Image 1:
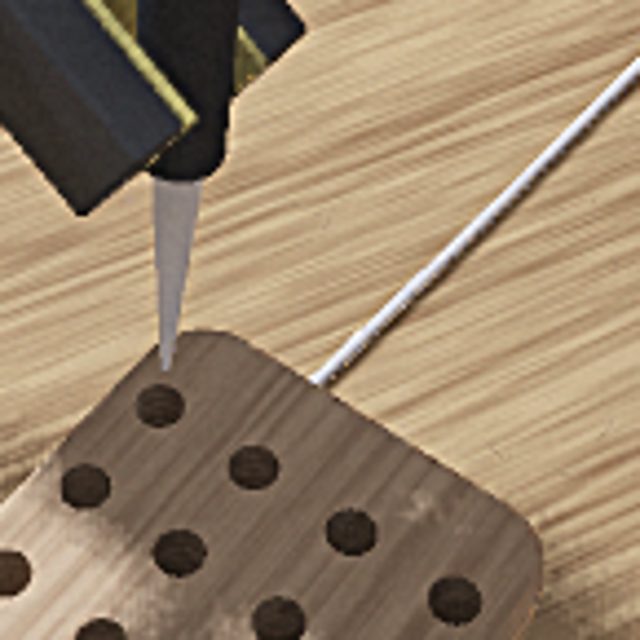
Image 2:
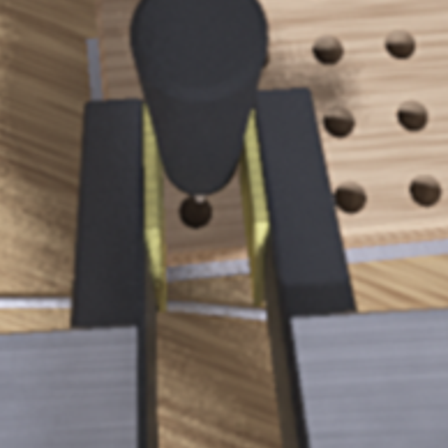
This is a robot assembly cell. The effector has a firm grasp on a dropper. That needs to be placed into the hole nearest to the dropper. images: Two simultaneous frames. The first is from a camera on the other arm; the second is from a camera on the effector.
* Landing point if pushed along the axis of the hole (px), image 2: (195, 205)
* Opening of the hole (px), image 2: (195, 212)
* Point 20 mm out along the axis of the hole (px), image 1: (156, 337)
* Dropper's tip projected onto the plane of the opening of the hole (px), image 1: (167, 411)
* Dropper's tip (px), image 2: (200, 197)
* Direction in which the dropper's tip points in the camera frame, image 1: [-0.06, 0.63, 0.77]
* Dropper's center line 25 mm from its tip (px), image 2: (200, 181)
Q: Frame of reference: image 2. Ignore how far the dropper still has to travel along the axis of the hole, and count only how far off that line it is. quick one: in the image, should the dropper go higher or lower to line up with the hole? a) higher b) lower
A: b
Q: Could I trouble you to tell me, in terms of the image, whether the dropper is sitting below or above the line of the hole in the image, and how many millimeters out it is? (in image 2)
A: Above, 1.7 mm
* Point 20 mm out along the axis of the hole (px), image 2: (203, 201)
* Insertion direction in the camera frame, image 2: [-0.06, 0.23, 0.97]
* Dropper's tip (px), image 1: (165, 366)
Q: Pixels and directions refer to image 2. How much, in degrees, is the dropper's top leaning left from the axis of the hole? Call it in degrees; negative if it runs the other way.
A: 5
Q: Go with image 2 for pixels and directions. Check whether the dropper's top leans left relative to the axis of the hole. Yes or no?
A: Yes
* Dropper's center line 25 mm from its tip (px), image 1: (172, 264)
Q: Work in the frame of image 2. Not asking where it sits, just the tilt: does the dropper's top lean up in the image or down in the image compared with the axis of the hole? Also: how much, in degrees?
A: 0°
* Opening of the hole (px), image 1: (160, 405)
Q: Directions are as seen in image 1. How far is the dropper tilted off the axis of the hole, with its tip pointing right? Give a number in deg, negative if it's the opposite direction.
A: -4
